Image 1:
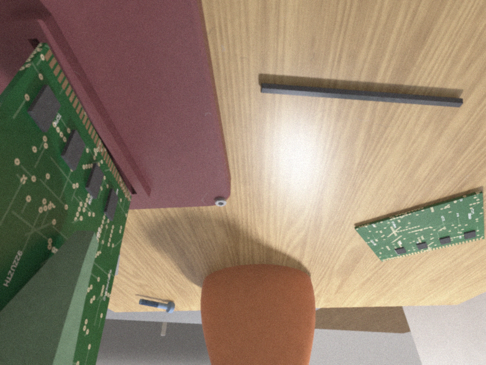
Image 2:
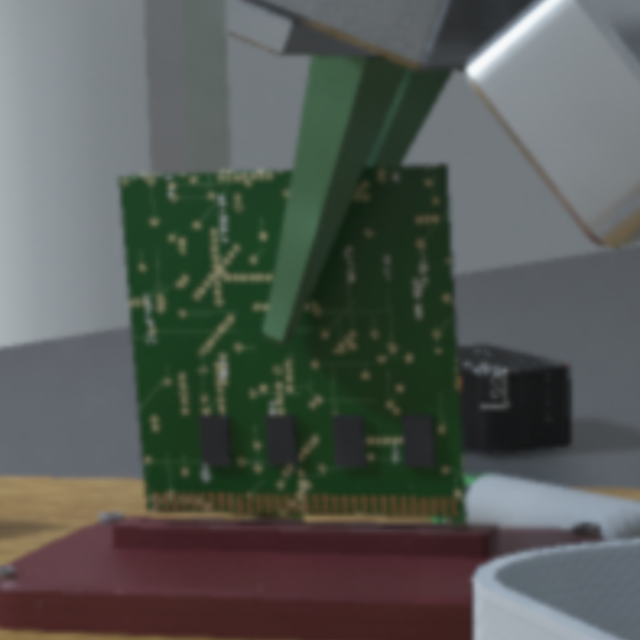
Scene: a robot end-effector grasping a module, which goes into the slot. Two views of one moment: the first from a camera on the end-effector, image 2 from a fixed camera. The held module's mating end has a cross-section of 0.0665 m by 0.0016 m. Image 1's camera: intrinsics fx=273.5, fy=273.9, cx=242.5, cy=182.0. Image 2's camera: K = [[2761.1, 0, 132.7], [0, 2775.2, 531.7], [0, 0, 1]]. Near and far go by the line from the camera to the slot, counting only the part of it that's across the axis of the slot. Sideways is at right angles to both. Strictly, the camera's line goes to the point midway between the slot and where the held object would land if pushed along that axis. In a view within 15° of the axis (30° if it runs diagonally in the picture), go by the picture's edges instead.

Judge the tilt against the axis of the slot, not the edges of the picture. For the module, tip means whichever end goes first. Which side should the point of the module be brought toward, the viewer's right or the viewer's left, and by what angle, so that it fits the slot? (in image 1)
The viewer's right, 3°
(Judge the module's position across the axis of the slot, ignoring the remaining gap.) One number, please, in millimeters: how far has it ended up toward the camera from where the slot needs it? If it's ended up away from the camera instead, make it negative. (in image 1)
+1.6 mm
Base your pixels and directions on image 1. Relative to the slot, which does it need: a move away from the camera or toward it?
away
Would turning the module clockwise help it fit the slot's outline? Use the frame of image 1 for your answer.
No.
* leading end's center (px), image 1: (99, 141)
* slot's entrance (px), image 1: (97, 138)
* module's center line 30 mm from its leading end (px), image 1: (71, 218)
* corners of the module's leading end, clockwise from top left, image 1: (43, 47), (49, 47), (130, 194), (127, 194)
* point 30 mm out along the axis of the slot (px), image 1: (63, 211)
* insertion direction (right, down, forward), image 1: [-0.01, -0.79, 0.61]
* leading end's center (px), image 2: (302, 514)
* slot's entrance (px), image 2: (301, 525)
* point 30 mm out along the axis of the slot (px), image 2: (297, 371)
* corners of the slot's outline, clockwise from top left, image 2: (139, 522), (144, 520), (470, 527), (467, 530)
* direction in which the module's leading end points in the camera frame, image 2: [0.08, 0.97, 0.22]
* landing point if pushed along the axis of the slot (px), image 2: (303, 526)
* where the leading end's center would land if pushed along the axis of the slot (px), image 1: (101, 136)
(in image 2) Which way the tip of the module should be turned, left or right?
It should be turned to the left.
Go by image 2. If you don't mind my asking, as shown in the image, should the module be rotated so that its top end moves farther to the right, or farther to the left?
Its top end should move 2° farther to the right.
